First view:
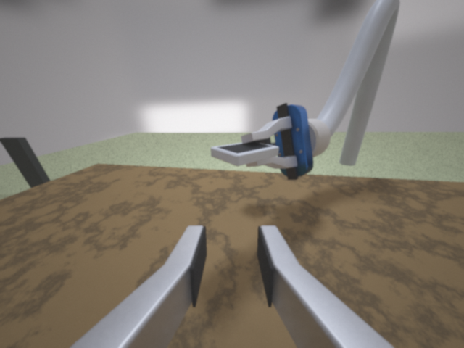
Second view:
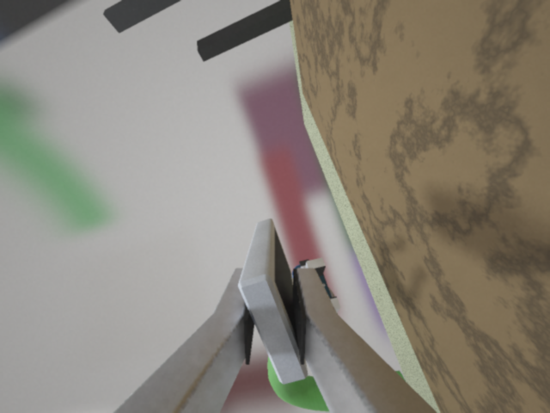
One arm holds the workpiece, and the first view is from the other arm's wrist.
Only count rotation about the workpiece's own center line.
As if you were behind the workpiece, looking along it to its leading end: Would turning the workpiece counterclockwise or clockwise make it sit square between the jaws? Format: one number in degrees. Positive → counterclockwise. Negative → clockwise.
-18.9
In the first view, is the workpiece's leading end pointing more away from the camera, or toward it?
Toward
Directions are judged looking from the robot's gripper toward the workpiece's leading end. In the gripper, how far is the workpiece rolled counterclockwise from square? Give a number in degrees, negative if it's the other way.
+18.9
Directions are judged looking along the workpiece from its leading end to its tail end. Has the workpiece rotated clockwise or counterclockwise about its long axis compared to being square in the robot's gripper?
Clockwise
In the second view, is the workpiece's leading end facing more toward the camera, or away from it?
Away
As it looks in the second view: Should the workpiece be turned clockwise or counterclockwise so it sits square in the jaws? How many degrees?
18.9° clockwise
